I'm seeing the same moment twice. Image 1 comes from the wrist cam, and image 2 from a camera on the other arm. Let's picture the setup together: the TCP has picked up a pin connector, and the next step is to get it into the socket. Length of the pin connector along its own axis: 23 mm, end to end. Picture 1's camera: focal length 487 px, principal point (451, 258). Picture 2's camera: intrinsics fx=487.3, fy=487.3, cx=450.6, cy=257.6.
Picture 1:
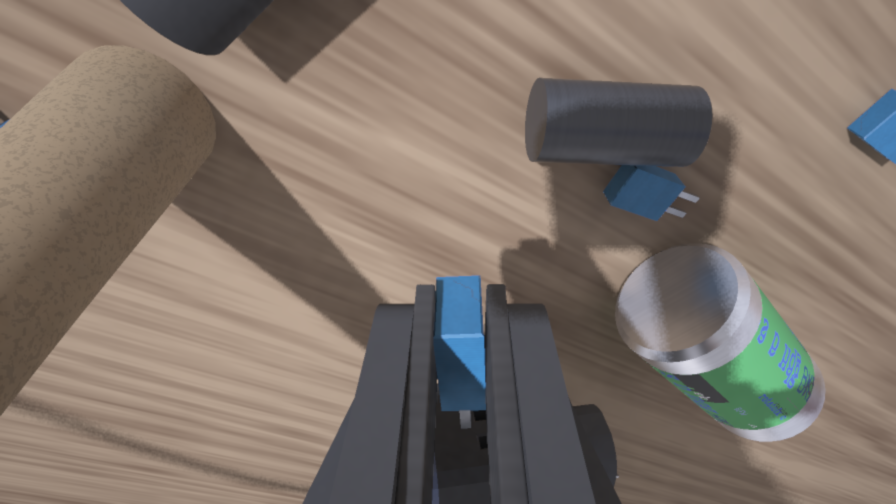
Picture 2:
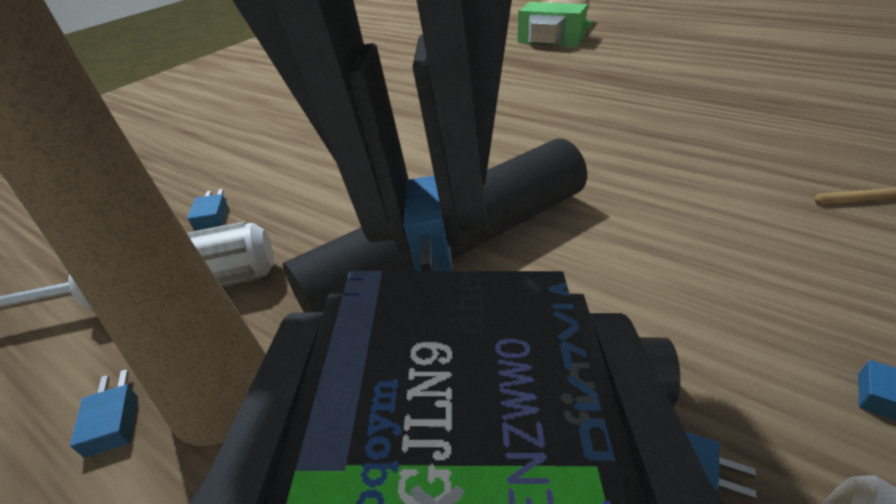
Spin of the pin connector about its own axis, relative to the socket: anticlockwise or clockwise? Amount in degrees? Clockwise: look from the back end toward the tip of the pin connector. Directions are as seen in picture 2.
Clockwise, 9 degrees
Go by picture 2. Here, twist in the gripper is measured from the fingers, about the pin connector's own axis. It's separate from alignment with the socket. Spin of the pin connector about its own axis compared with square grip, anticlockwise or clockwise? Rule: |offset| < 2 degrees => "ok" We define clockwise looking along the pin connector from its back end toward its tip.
ok
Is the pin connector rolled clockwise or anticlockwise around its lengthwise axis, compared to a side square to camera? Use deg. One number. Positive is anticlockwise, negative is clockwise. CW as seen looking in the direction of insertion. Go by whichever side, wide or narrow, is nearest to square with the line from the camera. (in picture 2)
-10
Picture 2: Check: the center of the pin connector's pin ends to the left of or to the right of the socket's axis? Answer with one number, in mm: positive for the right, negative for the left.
-2.9
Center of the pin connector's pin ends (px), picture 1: (465, 409)
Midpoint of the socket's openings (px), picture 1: (483, 427)
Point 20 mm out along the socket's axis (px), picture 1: (487, 345)
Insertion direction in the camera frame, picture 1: [0.01, 0.78, 0.62]
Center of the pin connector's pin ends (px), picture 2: (429, 280)
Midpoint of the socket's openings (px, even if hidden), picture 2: (448, 307)
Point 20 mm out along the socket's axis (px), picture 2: (449, 228)
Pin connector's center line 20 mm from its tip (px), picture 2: (428, 210)
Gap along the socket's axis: 5.8 mm
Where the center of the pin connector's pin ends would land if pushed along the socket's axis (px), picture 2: (427, 307)
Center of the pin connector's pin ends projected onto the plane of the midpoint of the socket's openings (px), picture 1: (465, 430)
